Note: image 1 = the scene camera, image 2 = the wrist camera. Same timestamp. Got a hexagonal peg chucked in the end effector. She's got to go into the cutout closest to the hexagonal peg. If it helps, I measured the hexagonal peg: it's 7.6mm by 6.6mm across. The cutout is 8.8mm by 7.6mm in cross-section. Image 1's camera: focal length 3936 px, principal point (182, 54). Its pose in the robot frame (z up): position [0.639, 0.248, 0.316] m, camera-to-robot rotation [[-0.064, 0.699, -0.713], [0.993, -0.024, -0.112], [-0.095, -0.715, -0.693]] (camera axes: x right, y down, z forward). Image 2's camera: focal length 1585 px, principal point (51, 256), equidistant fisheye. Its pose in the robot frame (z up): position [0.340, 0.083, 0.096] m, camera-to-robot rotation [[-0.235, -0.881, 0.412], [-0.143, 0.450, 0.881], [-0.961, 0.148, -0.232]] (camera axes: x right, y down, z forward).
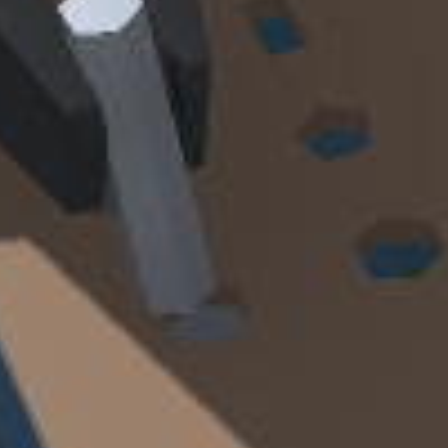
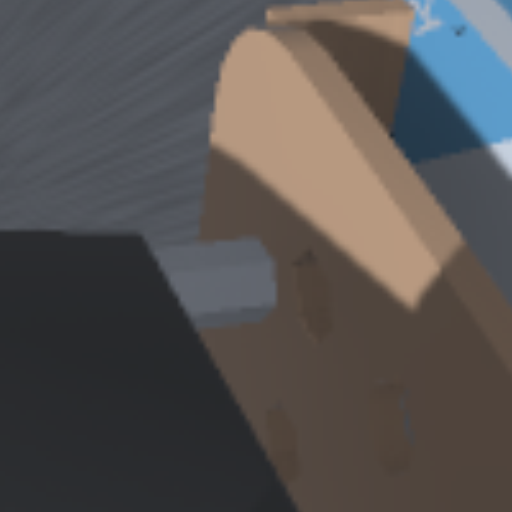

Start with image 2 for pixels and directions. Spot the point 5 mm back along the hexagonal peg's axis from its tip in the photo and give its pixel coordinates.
(208, 285)
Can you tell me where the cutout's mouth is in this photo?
(312, 297)
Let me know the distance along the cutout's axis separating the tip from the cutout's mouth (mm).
5.4
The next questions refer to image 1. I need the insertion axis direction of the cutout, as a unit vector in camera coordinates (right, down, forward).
[0.10, 0.72, 0.69]
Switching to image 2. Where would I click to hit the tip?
(259, 279)
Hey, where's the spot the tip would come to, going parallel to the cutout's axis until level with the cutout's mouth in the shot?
(313, 270)
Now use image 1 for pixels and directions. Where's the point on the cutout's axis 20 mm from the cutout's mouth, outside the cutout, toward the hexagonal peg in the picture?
(185, 164)
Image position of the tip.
(175, 286)
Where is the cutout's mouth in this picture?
(205, 311)
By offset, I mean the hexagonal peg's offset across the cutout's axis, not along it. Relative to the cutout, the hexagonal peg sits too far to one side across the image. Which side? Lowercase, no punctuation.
left
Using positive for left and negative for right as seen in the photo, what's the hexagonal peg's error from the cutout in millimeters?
+2.4 mm
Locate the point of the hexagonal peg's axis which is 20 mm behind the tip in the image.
(136, 139)
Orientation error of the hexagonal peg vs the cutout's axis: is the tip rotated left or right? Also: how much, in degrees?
5° right
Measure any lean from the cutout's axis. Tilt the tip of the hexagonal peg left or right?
Left
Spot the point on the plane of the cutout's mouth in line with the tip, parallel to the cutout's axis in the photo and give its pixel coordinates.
(181, 325)
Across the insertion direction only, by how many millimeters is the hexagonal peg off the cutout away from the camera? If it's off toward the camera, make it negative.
-1.3 mm
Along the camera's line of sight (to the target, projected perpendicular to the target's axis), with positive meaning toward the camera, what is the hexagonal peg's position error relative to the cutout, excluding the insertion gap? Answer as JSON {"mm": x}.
{"mm": 1.3}
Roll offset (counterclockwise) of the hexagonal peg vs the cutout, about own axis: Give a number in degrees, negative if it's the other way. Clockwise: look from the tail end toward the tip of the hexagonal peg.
5
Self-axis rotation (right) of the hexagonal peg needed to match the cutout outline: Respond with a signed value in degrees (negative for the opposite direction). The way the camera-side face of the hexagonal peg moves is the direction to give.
-5
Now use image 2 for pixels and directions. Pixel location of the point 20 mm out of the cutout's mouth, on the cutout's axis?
(104, 332)
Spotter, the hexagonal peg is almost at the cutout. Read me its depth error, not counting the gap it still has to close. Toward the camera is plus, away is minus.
+1.4 mm
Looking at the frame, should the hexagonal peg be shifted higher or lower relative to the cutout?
Lower
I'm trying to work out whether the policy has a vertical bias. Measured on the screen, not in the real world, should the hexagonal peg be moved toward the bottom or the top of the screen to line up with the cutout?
Bottom
